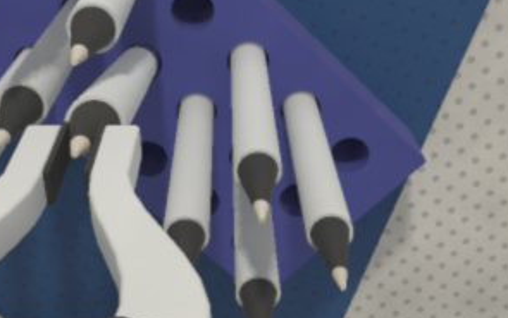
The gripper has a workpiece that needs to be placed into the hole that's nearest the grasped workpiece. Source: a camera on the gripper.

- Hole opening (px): (141, 63)
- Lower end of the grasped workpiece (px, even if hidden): (141, 61)
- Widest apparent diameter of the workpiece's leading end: 30 px
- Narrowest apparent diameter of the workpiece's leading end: 29 px
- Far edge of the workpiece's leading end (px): (136, 75)
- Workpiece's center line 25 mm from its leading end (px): (134, 70)
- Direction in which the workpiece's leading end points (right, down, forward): [-0.04, -0.22, 0.98]
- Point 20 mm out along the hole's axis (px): (135, 83)
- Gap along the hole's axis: 5.7 mm
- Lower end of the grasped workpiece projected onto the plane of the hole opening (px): (142, 55)
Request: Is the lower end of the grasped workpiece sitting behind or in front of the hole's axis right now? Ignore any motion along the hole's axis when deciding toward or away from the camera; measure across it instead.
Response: In front
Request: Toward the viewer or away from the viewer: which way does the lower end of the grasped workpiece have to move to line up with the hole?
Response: Away
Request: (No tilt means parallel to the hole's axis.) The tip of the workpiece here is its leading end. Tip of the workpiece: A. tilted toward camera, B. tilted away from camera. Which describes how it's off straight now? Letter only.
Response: B
